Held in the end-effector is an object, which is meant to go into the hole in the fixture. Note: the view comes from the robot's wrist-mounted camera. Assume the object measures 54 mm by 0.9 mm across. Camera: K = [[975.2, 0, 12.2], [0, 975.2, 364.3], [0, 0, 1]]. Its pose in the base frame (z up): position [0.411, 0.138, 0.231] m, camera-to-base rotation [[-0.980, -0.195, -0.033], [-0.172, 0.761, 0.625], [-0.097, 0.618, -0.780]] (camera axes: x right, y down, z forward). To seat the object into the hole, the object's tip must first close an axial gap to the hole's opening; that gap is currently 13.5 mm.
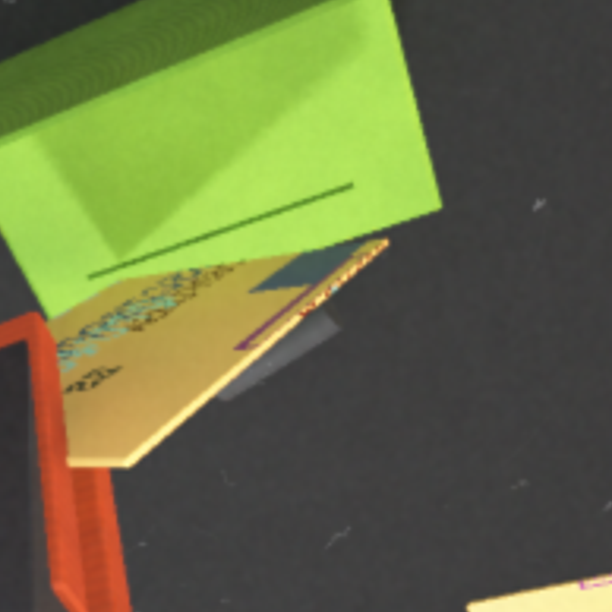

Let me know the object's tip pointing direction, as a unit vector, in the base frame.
[-0.53, 0.08, -0.84]
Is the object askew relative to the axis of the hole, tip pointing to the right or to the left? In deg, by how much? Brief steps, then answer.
Tip at (241, 263)
50 mm back along its center line: (98, 359)
If it were straight, that would be at (271, 448)
The difference has a component of 157.3 px to the left
At about 6.92 px/mm, that's 157.3 / 6.92 = 22.7 mm
Its tail end leans asin(22.7 / 50) = 27° that way, so its tip points to the right
Answer: right, 27 degrees
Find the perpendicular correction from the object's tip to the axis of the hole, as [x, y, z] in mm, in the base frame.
[3.5, 2.6, 0.0]
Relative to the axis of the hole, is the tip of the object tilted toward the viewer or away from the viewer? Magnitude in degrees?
away, 19 degrees
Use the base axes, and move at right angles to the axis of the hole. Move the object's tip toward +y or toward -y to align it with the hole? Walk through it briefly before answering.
Move to the right ≈ -4.3 mm, along [-0.91, -0.41, 0.00]
Move away from the viewer ≈ 0.9 mm, along [-0.41, 0.91, 0.00]
y: -4.3 × -0.41 + 0.9 × 0.91 = 2.6 mm
Answer: +y
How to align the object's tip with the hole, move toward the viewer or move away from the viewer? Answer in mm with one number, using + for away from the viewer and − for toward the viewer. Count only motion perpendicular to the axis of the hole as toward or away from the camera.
0.9
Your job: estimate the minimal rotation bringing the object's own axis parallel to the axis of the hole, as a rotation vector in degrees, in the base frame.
[-5, -32, 0]
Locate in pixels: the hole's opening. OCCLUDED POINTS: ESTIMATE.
(213, 233)
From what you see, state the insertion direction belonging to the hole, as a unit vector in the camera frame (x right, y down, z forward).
[0.10, -0.62, 0.78]
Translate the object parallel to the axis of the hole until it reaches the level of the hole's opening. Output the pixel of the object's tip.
(235, 226)
